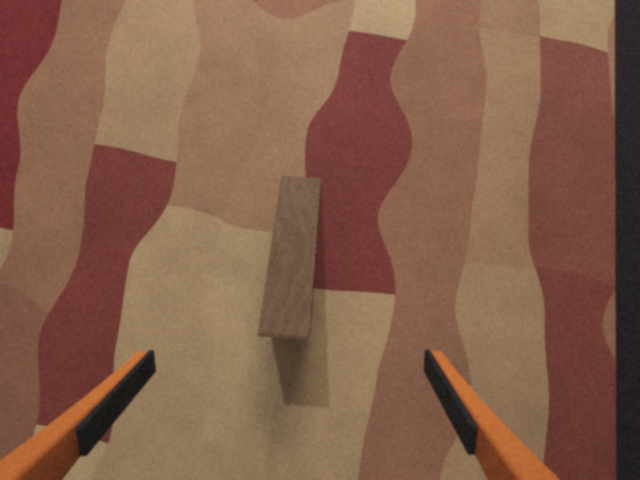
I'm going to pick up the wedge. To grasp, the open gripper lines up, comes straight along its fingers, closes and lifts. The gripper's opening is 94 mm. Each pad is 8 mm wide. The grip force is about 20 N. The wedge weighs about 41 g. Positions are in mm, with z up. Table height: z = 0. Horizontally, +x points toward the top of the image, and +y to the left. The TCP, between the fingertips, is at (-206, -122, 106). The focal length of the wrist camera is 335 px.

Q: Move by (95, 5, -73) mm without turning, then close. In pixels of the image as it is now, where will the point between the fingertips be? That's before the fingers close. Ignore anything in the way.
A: (293, 172)

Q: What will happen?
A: The fingers miss it, and close on air.
